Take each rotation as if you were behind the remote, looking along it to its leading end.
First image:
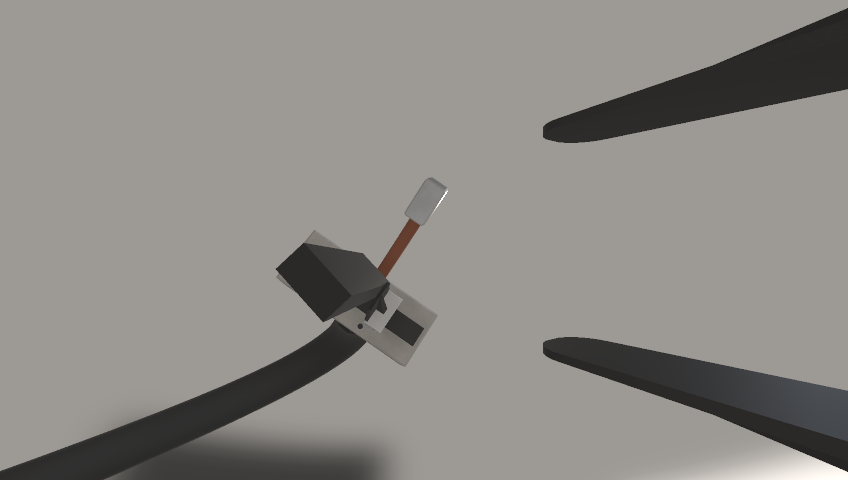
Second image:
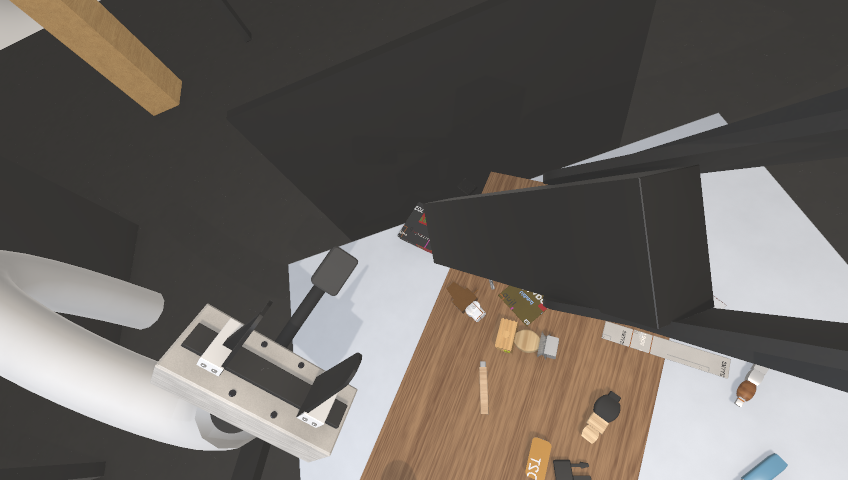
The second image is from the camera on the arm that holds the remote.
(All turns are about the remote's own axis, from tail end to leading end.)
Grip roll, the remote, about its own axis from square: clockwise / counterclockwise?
Counterclockwise
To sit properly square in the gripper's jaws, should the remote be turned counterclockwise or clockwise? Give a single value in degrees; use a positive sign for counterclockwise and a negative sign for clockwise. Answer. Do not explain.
-12.4
